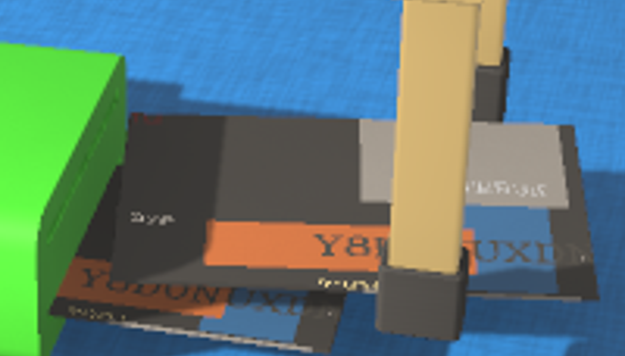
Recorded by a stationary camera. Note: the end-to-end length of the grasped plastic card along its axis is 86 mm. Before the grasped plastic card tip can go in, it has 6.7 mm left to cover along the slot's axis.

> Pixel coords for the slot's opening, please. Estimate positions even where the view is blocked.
(84, 163)
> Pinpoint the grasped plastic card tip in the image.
(119, 193)
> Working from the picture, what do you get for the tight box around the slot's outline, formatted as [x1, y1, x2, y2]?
[47, 89, 118, 245]
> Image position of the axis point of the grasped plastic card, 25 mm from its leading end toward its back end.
(252, 198)
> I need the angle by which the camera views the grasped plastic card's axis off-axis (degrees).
86
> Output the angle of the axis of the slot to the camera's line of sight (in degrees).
78
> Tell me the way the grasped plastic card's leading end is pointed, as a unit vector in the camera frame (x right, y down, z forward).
[-0.98, -0.03, 0.17]
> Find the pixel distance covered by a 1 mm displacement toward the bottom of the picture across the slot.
5.2
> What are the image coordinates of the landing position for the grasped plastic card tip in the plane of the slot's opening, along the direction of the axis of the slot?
(85, 189)
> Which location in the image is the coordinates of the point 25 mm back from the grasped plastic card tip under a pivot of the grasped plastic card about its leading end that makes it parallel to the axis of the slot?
(249, 209)
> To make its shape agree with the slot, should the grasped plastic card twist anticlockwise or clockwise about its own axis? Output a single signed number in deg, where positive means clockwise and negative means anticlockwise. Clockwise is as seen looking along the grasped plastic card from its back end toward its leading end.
4
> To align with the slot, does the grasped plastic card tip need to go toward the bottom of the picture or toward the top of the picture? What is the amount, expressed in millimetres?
5.0 mm up
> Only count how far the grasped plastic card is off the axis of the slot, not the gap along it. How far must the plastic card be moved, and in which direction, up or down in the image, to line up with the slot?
5.0 mm up
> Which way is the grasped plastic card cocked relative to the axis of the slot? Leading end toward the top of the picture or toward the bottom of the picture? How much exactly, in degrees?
5 degrees down
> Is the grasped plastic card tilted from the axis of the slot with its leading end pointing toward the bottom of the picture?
Yes
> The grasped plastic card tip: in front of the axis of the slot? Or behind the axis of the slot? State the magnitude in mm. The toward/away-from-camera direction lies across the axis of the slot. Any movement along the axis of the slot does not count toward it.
Hard to tell from this view: somewhere between 2.0 mm in front and 10.0 mm behind. I'd look again from closer, or from another side.
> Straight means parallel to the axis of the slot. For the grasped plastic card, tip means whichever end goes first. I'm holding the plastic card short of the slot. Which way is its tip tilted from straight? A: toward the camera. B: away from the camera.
A
